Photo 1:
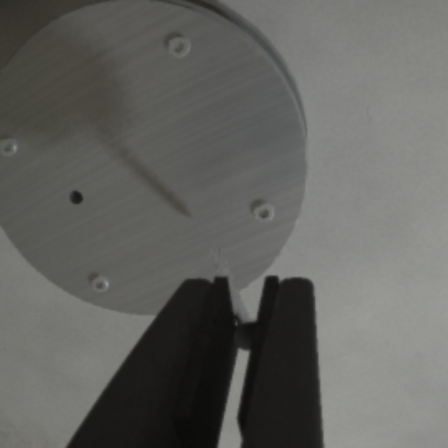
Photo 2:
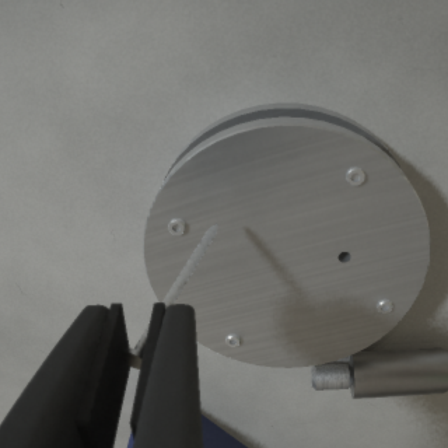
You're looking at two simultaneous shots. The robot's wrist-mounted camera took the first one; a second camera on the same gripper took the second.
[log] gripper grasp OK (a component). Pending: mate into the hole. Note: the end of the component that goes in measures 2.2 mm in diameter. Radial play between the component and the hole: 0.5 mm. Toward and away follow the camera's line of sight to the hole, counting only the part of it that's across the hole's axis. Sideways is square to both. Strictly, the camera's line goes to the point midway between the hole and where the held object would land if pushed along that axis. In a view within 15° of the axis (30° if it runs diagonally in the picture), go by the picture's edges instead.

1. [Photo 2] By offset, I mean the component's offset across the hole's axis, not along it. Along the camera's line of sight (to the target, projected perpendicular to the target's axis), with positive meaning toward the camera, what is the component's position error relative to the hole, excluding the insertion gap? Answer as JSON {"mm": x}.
{"mm": 13.9}
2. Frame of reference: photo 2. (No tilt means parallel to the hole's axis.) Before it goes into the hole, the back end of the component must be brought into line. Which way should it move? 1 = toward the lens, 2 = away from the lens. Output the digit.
1
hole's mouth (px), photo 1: (76,197)
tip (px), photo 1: (214,246)
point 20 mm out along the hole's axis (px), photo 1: (41,243)
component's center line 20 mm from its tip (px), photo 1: (228,283)
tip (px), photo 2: (217,223)
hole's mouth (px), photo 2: (344,257)
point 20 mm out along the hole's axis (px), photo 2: (354,307)
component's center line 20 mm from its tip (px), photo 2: (180,282)
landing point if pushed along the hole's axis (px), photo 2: (220,210)
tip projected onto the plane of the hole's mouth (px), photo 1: (218,231)
